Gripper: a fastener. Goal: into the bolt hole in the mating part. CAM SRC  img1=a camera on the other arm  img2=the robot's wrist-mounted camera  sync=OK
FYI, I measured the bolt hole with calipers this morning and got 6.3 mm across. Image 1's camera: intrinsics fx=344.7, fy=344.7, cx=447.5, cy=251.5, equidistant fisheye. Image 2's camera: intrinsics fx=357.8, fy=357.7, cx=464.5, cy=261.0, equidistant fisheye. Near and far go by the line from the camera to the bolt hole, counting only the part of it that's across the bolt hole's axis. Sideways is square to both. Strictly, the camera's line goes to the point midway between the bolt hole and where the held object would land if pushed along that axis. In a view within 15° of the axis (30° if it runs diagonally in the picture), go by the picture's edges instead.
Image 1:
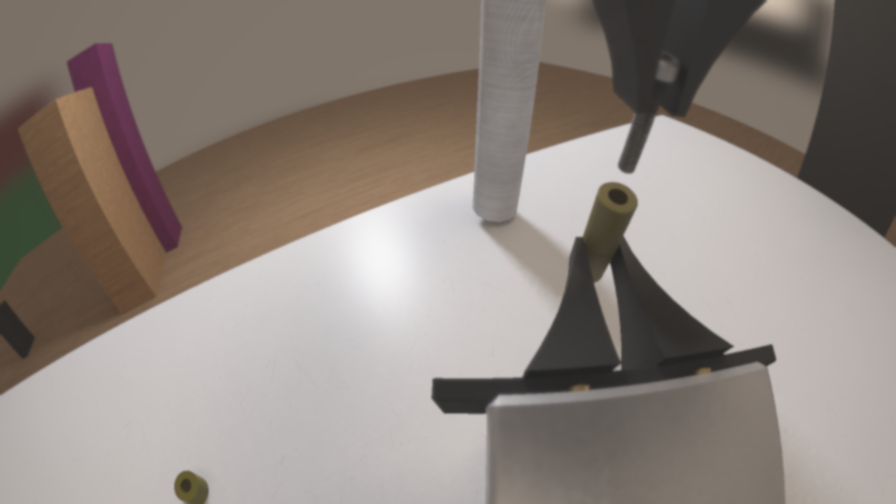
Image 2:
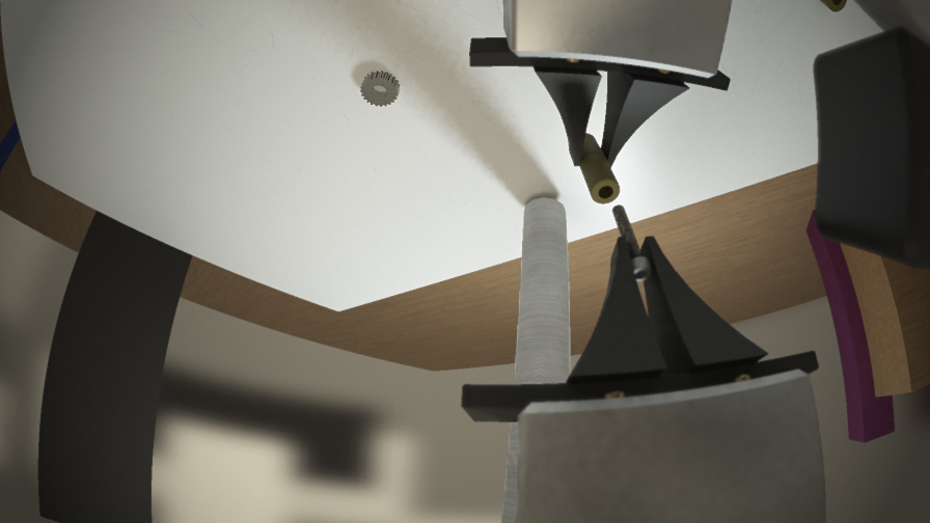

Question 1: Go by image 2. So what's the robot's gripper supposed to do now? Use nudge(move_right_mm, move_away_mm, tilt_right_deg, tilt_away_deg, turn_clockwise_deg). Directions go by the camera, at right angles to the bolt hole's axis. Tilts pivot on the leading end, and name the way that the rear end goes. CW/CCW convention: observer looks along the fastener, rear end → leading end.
nudge(-1.7, 0.1, 1, 1, 0)
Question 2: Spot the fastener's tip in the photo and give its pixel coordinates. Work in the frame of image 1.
(625, 168)
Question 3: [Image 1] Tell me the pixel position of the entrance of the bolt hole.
(618, 196)
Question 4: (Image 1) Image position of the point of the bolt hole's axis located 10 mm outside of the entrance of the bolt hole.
(627, 170)
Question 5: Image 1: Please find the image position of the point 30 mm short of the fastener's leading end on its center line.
(661, 62)
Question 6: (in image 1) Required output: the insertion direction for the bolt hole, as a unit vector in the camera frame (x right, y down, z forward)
[0.11, 0.55, 0.83]
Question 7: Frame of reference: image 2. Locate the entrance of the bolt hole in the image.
(605, 192)
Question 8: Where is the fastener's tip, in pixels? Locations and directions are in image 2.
(617, 209)
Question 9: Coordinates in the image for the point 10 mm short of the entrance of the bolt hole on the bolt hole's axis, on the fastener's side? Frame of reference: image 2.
(612, 208)
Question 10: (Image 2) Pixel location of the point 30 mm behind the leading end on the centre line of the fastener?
(639, 270)
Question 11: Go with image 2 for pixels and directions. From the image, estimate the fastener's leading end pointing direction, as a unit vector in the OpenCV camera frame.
[0.07, -0.73, 0.68]
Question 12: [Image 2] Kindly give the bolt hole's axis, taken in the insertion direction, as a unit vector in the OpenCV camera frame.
[0.04, -0.73, 0.68]
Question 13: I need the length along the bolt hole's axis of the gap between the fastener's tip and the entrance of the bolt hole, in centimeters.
1.2 cm
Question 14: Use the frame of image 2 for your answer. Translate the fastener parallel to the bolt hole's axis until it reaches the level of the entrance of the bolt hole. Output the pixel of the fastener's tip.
(609, 190)
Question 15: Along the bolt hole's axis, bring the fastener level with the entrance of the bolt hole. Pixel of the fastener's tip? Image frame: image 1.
(614, 199)
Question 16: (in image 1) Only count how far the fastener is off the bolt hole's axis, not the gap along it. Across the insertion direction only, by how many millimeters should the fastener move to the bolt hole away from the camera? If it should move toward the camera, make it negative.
+2 mm
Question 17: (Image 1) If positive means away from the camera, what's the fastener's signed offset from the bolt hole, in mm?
-2 mm
